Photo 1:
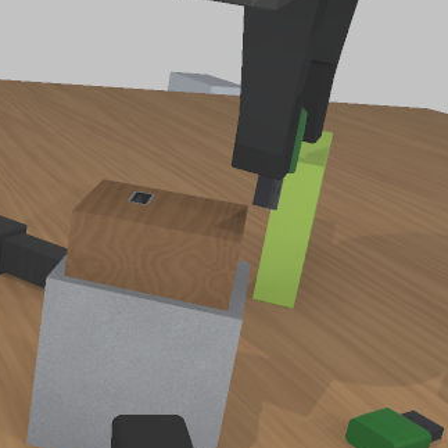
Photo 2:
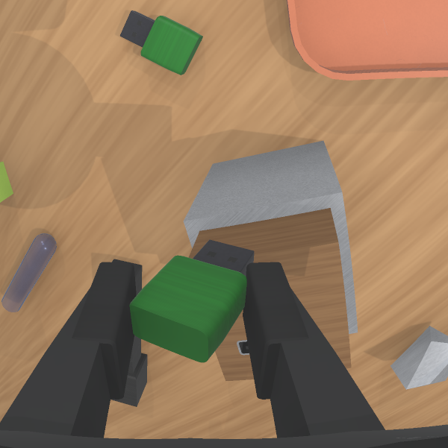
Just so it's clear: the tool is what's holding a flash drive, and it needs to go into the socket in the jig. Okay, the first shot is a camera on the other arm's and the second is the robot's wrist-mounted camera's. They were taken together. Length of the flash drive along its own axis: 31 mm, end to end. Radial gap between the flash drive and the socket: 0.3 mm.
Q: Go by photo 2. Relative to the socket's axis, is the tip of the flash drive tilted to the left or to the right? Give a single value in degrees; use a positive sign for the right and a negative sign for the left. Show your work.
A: Tip at [231, 252]
30 mm back along its center line: [168, 331]
If it were straight, that would be at [209, 335]
The difference has a component of 42.9 px to the left
At about 5.31 px/mm, that's 42.9 / 5.31 = 8.1 mm
Its tail end leans asin(8.1 / 30) = 16° that way, so its tip points to the right
Answer: 16
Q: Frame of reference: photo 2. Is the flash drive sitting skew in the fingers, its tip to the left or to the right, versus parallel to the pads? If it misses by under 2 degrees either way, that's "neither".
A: right
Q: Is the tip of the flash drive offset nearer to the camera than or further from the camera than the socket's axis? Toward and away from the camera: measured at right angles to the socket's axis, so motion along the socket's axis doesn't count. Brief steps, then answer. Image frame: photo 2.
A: Photo 2: tip at [231, 252], socket at [260, 346]
Photo 1: tip at [264, 207], socket at [141, 197]
Let g be the gap along the axis, d the offset away from photo 2's camera, and s the offset to the right in photo 2
s ≈ -11.8 mm
In photo 2 it looks -22.3 mm out along the axis: 0.71 g + 0.7 d + 0.05 s = -22.3
In photo 1 it looks 36.5 mm across the axis (right is positive): -0.9 d - 0.44 s = 36.5
Solving: g = 3.7 mm, d = -34.8 mm
Answer: nearer
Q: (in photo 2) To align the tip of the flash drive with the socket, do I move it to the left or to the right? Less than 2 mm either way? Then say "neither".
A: right
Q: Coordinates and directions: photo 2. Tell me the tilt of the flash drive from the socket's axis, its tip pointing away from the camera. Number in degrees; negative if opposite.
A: -4
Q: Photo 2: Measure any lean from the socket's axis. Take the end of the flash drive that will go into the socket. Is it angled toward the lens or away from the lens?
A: Toward the lens
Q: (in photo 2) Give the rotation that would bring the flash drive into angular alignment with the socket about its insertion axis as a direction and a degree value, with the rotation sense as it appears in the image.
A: anticlockwise 16 deg
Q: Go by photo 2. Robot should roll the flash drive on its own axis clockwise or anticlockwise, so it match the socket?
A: anticlockwise
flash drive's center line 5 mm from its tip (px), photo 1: [268, 191]
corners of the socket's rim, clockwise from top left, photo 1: [136, 191], [152, 194], [146, 204], [129, 201]
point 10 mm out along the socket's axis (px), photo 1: [146, 166]
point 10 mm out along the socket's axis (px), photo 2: [257, 370]
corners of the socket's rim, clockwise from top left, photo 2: [238, 342], [280, 337], [282, 349], [241, 353]
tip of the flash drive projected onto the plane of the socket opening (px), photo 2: [233, 243]
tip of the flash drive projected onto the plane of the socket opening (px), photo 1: [262, 220]
